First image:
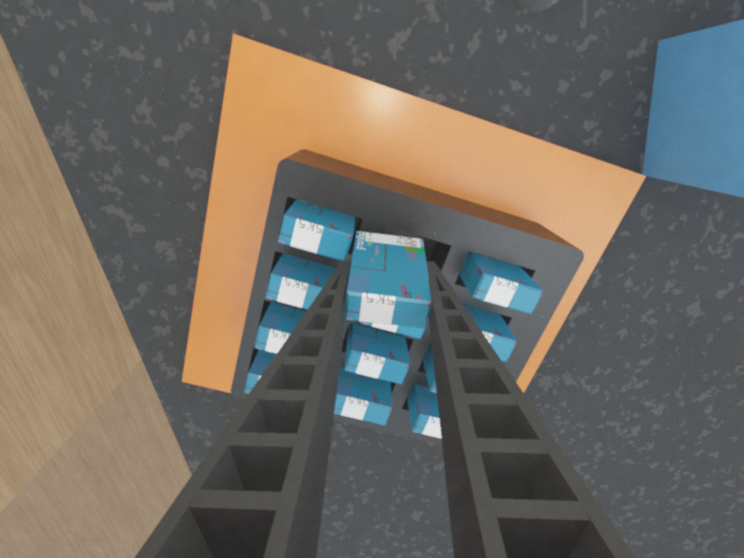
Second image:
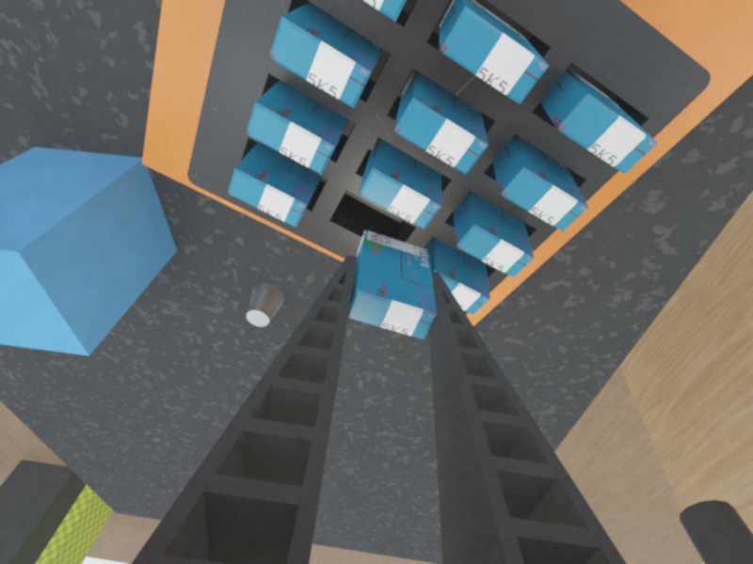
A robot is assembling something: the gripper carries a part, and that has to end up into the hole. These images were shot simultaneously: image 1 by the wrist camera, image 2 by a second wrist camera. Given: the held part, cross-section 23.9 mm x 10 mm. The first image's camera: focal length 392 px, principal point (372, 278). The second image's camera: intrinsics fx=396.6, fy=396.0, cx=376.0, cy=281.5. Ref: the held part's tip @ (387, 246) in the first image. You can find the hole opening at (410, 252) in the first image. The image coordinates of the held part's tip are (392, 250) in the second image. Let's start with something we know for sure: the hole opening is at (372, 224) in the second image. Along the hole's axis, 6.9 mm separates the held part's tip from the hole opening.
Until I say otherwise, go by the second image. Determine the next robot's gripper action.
Swing the part's rear end 3.2 degrees left and 9.3 degrees away from the camera, pivoting on its tip. Twist it 10.5 degrees clockwise, as seen from its rear end. Move the part 8.9 mm left and 5.2 mm toward the camera. Then push it straight in.
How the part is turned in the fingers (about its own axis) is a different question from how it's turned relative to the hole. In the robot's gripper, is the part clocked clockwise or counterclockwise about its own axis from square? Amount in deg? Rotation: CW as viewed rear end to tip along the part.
7.3 degrees clockwise
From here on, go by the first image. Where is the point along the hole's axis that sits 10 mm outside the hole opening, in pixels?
(413, 261)
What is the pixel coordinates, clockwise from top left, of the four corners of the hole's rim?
(380, 224), (451, 245), (438, 279), (369, 259)
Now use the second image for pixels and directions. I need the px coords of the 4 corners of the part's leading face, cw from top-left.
(366, 231), (425, 250), (416, 269), (359, 251)
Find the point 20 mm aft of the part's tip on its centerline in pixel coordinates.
(391, 279)
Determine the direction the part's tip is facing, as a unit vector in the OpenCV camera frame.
[0.04, -0.53, 0.85]
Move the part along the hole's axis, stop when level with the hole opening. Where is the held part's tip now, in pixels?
(393, 239)
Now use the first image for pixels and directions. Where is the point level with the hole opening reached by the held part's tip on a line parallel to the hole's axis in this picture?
(387, 240)
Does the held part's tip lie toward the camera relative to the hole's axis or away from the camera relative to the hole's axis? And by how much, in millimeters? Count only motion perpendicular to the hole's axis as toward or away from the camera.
6.9 mm toward
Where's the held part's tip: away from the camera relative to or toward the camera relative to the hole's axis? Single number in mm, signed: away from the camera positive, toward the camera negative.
-6.9
